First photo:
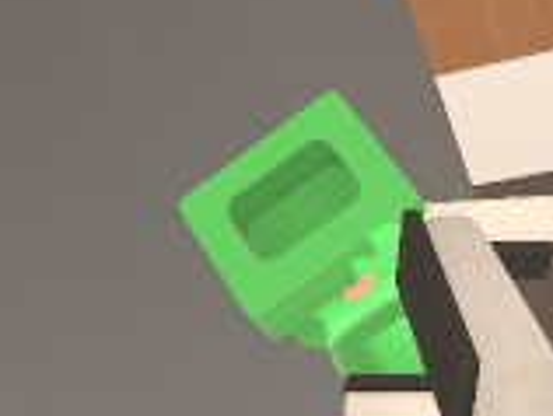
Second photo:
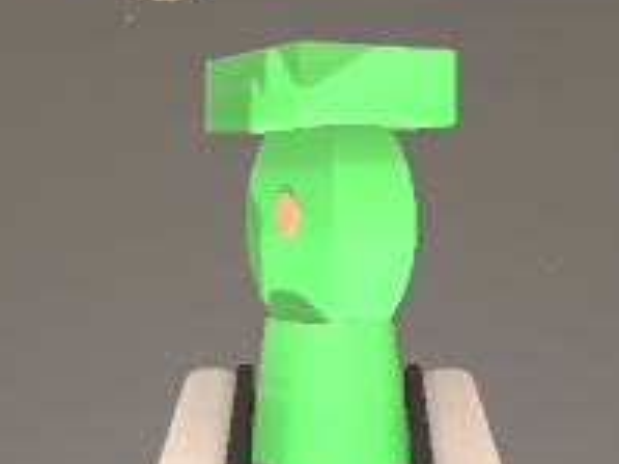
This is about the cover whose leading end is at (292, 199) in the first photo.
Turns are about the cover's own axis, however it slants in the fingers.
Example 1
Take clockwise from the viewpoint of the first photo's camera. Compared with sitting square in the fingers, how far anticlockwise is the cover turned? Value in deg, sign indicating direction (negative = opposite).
+30
